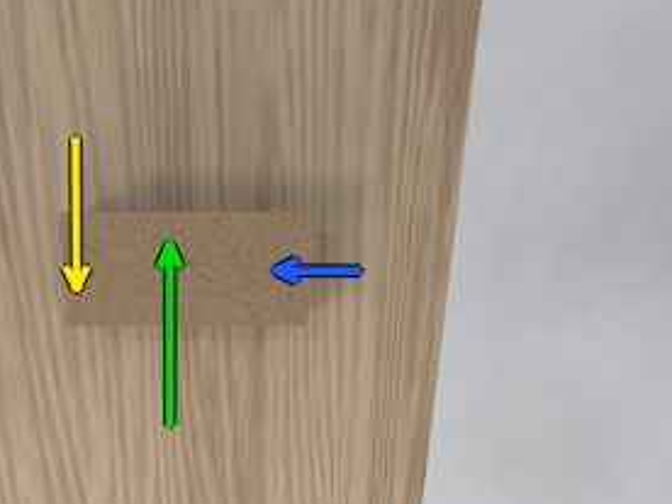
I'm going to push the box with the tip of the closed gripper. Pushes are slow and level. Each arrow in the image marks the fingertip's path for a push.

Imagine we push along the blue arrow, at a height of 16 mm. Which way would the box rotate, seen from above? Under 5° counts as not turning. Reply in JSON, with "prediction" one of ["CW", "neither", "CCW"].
{"prediction": "neither"}
